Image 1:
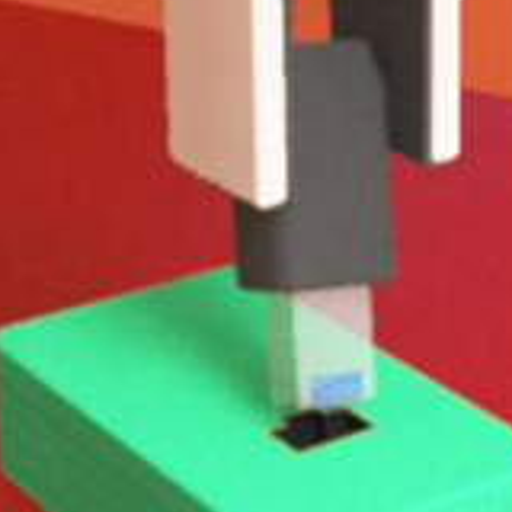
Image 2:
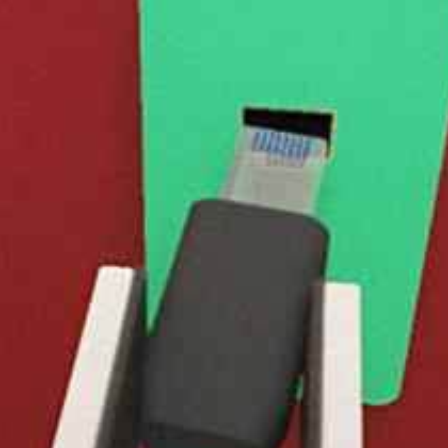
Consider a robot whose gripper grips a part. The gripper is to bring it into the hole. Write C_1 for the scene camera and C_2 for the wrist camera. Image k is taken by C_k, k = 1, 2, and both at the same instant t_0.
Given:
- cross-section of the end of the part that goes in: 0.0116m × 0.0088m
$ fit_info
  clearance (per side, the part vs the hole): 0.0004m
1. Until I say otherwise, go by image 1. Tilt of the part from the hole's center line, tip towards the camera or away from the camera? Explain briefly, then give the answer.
If it were straight, the part would be seen about 63° from end-on
It's seen about 83° from end-on
Its tail end leans 83 - 63 = 20° away from the camera, so its tip points towards the camera
So: towards
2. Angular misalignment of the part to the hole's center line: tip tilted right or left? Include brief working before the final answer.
Tip at (323, 402)
30 mm back along its center line: (309, 169)
If it were straight, that would be at (320, 184)
The difference has a component of 10.5 px left
At about 7.96 px/mm, that's 10.5 / 7.96 = 1.3 mm
Its tail end leans asin(1.3 / 30) = 2° that way, so its tip points right
So: right
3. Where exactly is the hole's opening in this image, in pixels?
(322, 429)
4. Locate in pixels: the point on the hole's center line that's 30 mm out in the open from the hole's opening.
(318, 214)
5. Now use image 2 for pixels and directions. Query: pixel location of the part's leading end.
(284, 147)
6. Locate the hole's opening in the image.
(286, 132)
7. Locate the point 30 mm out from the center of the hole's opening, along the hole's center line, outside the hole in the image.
(277, 268)
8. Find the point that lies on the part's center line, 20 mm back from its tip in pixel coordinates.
(251, 266)
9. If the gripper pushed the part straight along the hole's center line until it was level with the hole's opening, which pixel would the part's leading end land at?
(285, 131)
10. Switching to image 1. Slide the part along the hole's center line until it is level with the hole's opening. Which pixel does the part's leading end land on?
(324, 429)
